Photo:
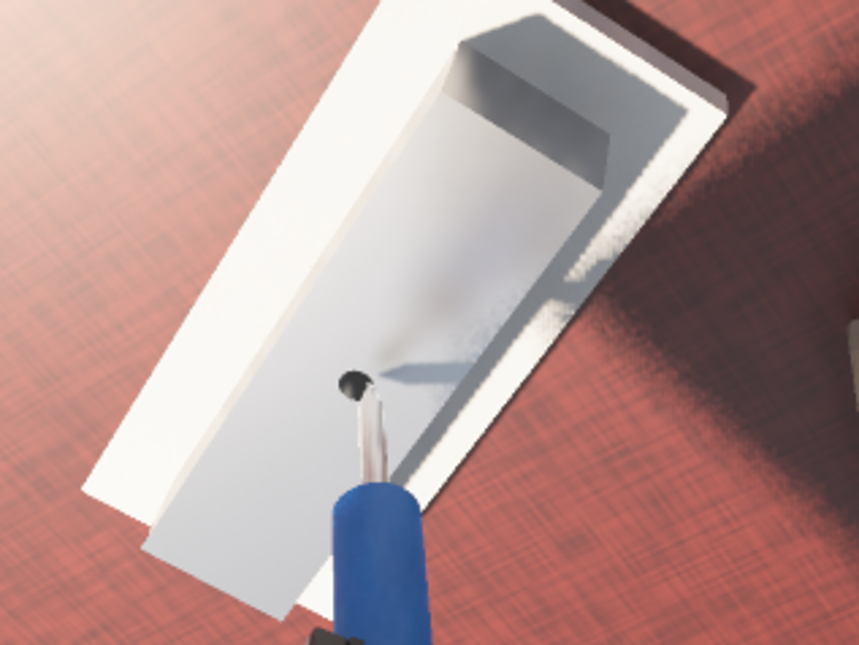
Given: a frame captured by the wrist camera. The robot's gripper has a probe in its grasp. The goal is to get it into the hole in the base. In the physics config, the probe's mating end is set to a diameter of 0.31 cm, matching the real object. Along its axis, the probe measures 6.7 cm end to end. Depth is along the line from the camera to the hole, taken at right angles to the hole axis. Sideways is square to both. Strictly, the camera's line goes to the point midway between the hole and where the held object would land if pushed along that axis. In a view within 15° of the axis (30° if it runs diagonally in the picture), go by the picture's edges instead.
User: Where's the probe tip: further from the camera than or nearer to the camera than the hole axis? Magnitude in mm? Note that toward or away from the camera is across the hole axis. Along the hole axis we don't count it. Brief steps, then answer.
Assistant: Leading end at (369, 384), hole at (356, 385)
Gap along the axis ≈ 1.7 mm
Pushed straight in, it lands at (372, 376)
Its miss has a component of 13.5 px nearer to the camera
Scale that way ≈ 6.51 px/mm
Offset = 13.5 / 6.51 = 2.1 mm
=> Nearer, 2.1 mm

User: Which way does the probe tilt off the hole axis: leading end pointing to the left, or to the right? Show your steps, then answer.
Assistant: Leading end at (369, 384)
30 mm back along its center line: (379, 558)
If it were straight, that would be at (317, 535)
The difference has a component of 65.8 px to the right
At about 9.2 px/mm, that's 65.8 / 9.2 = 7.2 mm
Its back end leans asin(7.2 / 30) = 14° that way, so its leading end points to the left
=> Left

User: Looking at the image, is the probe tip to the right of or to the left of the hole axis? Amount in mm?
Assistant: Right, 1.5 mm

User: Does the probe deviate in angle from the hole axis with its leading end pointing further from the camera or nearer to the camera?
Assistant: Nearer

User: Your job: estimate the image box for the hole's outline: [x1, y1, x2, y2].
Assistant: [338, 370, 373, 400]

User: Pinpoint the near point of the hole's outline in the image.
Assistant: (361, 371)

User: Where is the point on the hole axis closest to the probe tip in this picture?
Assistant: (353, 393)
